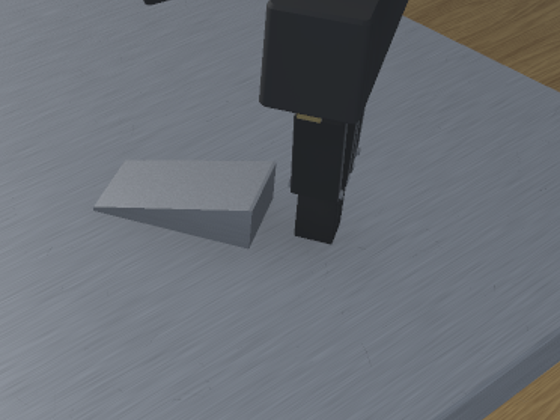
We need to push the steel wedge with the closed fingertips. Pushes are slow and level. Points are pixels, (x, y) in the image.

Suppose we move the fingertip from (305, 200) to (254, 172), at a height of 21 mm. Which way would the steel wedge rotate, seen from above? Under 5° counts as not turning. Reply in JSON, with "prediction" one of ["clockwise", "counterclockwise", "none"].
{"prediction": "counterclockwise"}
